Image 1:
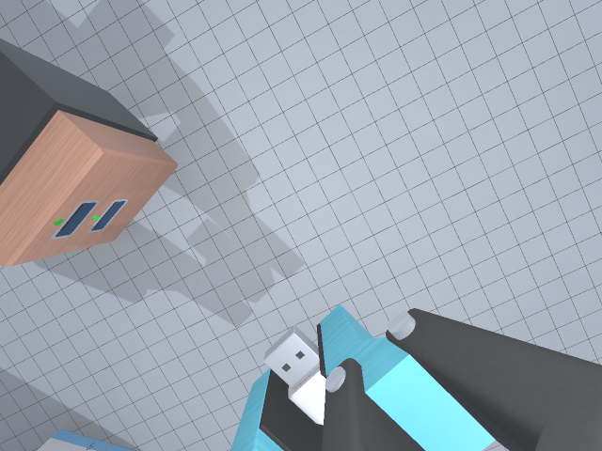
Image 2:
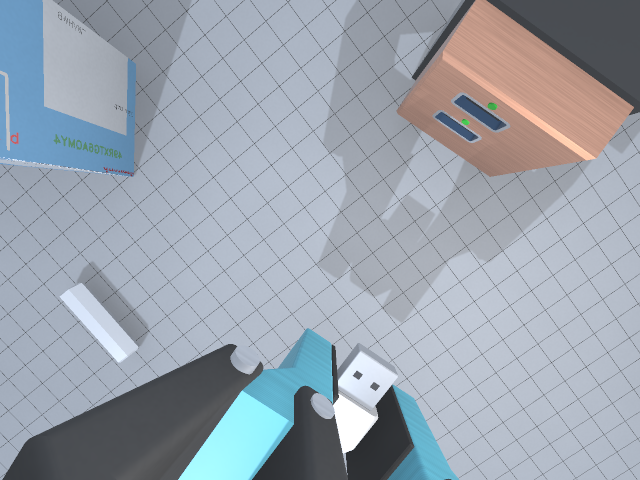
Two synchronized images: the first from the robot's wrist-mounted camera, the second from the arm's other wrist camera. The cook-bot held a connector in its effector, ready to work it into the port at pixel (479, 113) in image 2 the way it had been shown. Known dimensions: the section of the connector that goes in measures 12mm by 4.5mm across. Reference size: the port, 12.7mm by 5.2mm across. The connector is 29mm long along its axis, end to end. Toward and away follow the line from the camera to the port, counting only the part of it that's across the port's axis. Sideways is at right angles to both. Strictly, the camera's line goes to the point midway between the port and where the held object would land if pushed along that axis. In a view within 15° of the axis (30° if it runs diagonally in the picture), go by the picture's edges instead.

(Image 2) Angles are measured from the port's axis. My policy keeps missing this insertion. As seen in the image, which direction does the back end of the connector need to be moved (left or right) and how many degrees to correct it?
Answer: Right, 2 degrees
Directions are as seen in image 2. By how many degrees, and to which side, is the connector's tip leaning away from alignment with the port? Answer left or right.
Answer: 2 degrees, right
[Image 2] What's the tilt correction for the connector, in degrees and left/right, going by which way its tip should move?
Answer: 2° left
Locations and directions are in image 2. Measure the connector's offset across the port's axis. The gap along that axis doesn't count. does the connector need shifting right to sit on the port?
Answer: no
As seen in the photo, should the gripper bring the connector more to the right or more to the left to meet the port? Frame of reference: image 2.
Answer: It should bring it more to the left.
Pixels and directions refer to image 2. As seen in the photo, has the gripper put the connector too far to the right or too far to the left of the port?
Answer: It has put it too far to the right.
